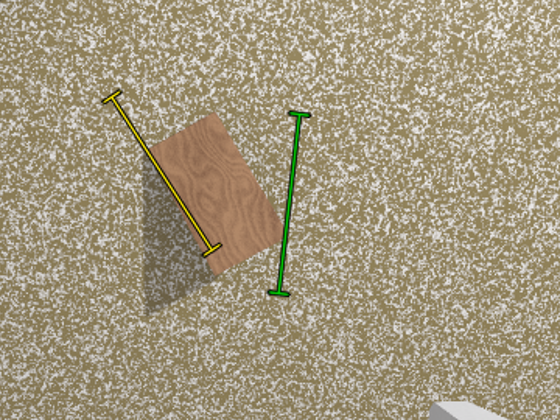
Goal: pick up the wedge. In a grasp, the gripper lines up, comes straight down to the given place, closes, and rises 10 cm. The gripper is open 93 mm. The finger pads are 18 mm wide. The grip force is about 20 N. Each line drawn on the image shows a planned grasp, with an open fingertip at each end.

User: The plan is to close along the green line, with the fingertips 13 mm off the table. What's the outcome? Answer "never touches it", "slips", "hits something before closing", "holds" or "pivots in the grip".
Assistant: slips
